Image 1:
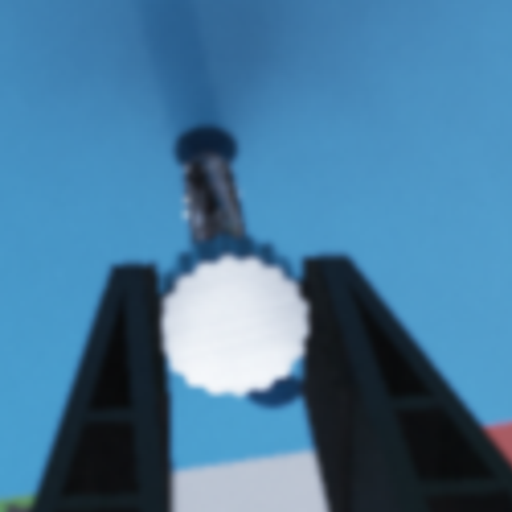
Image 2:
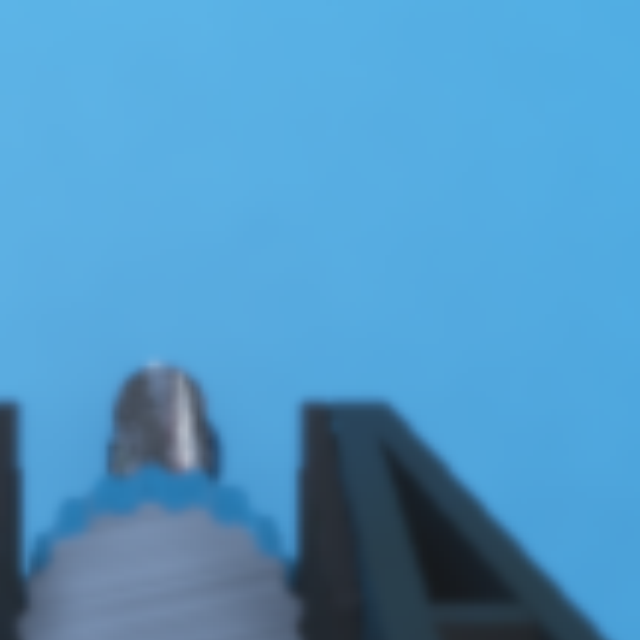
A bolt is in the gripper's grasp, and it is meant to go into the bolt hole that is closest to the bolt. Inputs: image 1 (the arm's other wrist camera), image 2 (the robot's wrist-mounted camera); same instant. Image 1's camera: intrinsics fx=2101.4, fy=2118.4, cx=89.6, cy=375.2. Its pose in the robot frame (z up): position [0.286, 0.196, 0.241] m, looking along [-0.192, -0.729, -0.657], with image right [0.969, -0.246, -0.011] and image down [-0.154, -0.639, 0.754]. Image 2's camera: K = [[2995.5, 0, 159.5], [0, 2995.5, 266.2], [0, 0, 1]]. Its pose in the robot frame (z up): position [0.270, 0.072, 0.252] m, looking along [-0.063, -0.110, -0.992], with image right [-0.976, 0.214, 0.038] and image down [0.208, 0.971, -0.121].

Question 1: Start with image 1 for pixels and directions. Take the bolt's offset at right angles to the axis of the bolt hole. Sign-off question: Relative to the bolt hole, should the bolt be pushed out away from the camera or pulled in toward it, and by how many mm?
In toward the camera, 3 mm
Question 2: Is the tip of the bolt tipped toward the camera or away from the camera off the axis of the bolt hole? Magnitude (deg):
Away, 21.8 degrees
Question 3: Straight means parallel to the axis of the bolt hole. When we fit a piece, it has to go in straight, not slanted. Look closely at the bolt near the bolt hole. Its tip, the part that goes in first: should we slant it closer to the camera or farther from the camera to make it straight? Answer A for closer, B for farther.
A
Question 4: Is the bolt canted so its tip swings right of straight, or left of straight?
Left
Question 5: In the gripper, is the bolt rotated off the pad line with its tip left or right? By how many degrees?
0.0 degrees
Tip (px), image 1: (208, 177)
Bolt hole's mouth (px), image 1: (205, 150)
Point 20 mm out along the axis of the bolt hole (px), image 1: (211, 309)
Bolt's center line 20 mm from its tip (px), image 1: (223, 265)
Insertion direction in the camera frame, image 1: [0.01, -0.75, 0.66]
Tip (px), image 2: (160, 407)
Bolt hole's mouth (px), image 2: (164, 457)
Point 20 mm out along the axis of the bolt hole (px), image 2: (182, 432)
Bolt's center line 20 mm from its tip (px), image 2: (160, 540)
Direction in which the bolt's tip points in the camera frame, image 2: [0.00, -0.26, 0.97]
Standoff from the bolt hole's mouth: 1 mm
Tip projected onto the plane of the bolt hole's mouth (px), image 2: (159, 408)
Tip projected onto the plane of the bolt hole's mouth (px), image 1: (208, 170)
